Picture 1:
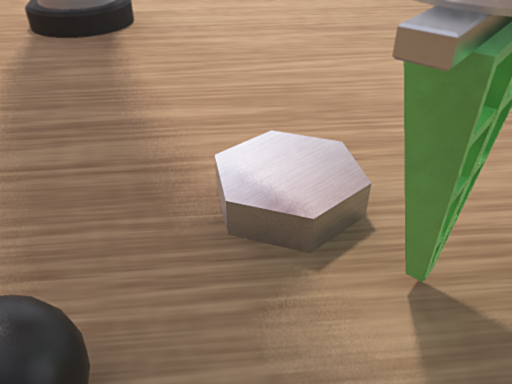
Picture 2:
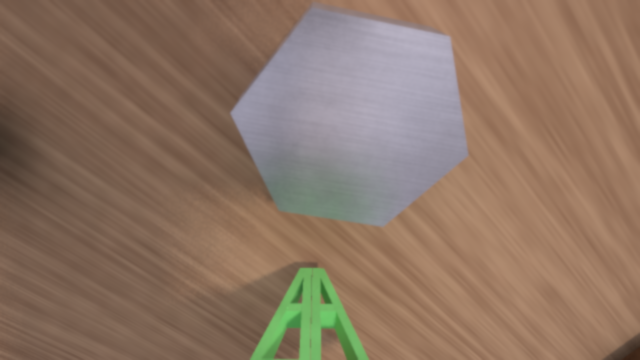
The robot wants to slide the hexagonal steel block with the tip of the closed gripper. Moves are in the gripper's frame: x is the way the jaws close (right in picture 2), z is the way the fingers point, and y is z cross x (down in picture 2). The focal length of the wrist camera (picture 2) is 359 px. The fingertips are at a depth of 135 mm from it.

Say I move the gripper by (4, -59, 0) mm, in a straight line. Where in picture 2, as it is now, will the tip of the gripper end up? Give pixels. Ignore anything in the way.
(328, 127)

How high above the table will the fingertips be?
6 mm

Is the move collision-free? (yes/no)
no
